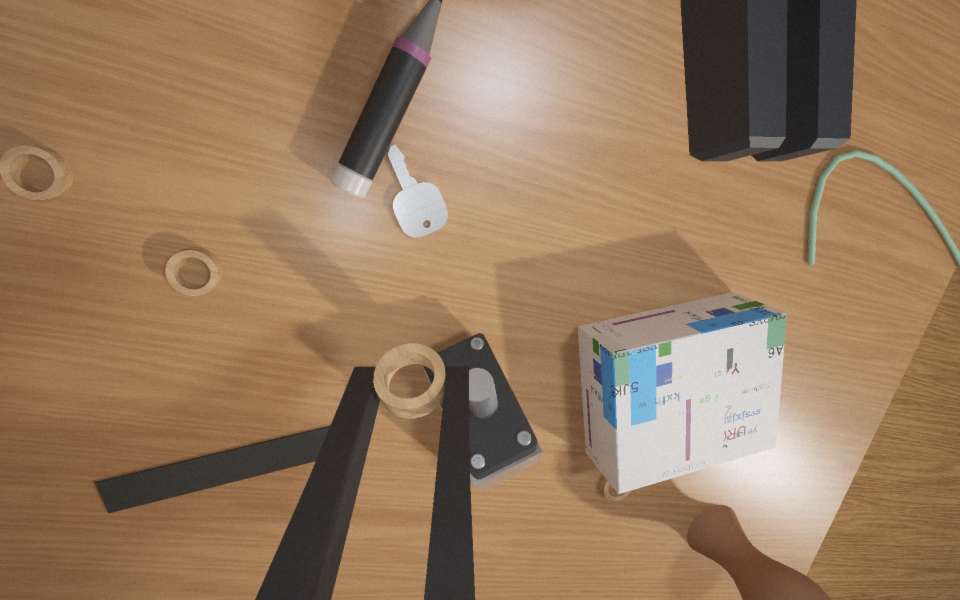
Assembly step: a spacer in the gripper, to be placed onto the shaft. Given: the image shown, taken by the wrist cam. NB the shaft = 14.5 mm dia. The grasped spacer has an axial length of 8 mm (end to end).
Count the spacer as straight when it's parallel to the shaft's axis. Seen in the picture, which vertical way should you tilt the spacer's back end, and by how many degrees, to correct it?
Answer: Down, 10°

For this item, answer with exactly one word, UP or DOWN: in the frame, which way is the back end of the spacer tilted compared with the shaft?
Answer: UP

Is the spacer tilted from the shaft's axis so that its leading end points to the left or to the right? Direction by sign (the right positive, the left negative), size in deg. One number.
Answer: -3

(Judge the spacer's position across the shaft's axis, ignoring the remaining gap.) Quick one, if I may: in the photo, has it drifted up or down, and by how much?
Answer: Down, 15.0 mm

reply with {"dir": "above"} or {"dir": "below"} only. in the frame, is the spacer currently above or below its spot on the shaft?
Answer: {"dir": "below"}
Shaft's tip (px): (476, 384)
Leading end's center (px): (413, 385)
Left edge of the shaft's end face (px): (460, 384)
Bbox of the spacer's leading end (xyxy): [378, 355, 447, 418]
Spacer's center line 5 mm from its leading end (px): (410, 378)
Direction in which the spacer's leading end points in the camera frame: [0.03, 0.56, 0.83]
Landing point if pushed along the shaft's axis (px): (440, 420)
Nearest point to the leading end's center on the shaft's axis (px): (462, 338)
